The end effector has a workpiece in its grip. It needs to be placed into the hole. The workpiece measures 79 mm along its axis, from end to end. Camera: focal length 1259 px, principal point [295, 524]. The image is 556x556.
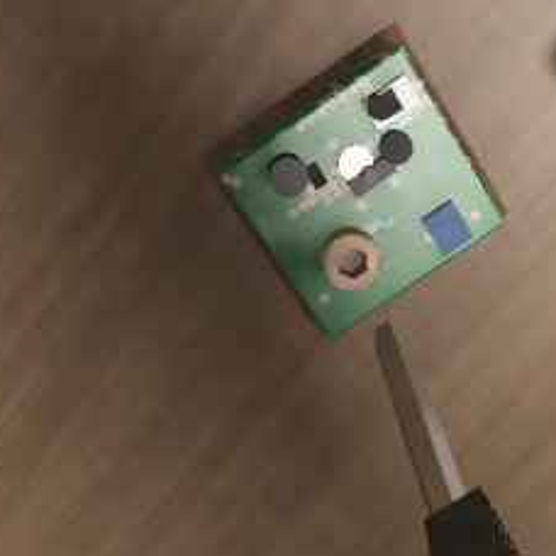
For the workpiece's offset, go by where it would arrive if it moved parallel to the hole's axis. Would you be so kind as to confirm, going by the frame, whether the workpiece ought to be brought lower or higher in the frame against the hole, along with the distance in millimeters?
Higher, 2.8 mm
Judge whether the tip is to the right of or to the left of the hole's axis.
right
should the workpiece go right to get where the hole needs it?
no
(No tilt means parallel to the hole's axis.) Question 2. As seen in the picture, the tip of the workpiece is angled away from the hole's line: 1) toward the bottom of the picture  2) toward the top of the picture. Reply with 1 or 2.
2
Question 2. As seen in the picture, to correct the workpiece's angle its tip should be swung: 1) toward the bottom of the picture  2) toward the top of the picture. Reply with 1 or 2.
1
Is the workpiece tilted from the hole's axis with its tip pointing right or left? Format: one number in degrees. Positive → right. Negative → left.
-2
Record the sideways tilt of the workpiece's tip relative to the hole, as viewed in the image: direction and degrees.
Left, 2°
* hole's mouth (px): [352, 263]
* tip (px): [388, 334]
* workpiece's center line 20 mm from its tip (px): [409, 395]
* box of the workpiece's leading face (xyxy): [373, 319, 403, 349]
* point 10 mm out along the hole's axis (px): [358, 274]
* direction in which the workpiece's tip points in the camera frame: [-0.10, -0.59, 0.80]
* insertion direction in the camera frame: [-0.06, -0.40, 0.91]
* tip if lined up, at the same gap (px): [379, 318]
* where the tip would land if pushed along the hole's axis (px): [360, 277]
